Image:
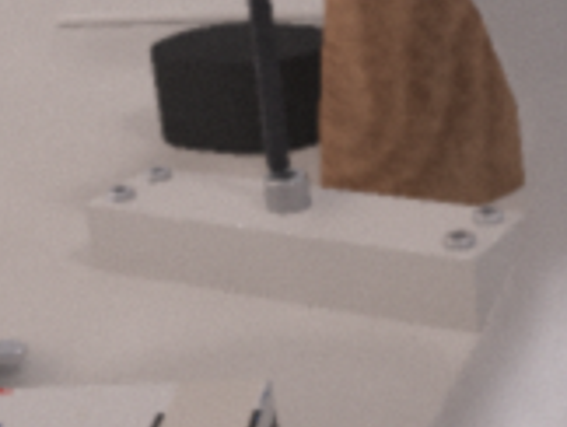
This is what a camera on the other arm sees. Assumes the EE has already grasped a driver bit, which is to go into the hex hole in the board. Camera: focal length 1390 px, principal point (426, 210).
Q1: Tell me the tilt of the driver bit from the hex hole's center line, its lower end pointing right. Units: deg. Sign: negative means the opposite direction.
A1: 0

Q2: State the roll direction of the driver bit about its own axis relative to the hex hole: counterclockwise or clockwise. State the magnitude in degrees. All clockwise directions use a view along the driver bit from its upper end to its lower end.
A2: Hard to tell from this view: somewhere between 41 deg clockwise and 28 deg counterclockwise. I'd look again from closer, or from another side.

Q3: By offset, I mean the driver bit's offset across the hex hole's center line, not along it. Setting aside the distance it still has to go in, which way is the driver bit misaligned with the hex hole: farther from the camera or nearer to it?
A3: Farther

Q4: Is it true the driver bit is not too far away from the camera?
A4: No

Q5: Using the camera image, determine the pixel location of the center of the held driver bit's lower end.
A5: (279, 169)

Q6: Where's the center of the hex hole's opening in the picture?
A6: (285, 174)

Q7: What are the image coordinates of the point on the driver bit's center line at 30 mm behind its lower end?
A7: (261, 22)

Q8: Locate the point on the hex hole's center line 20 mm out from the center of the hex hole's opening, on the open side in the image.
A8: (274, 77)

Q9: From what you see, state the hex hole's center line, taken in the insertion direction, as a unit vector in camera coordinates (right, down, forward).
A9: [0.07, 0.93, 0.36]

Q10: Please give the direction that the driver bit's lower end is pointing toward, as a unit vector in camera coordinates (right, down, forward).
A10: [0.07, 0.93, 0.36]

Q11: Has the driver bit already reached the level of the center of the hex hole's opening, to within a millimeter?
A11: Yes

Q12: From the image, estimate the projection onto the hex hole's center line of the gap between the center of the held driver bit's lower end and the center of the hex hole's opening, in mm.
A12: 0.1 mm

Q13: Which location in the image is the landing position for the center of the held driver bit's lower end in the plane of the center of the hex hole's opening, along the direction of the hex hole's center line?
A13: (279, 169)

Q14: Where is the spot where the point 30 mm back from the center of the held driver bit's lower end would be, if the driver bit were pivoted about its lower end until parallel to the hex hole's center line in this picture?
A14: (261, 22)
